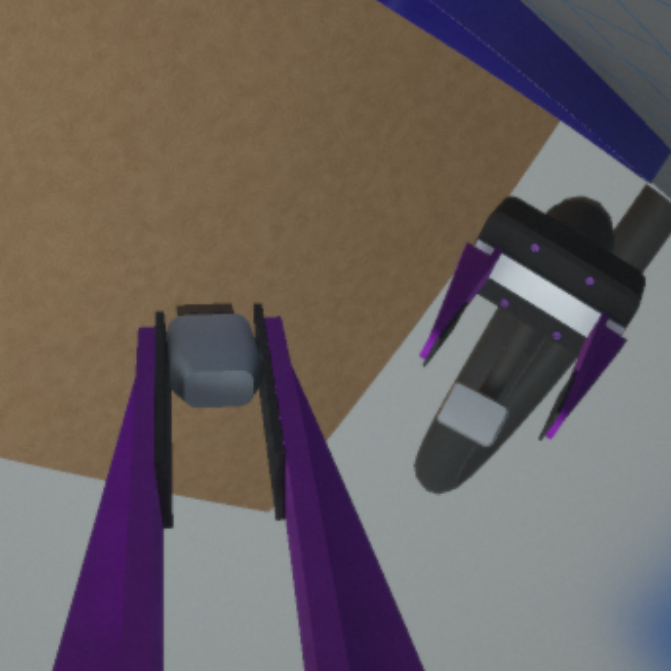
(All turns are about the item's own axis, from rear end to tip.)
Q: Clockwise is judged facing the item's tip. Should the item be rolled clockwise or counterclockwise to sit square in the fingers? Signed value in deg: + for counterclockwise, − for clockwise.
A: -4
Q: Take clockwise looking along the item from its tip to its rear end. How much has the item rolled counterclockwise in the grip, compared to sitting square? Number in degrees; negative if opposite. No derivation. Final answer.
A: +4
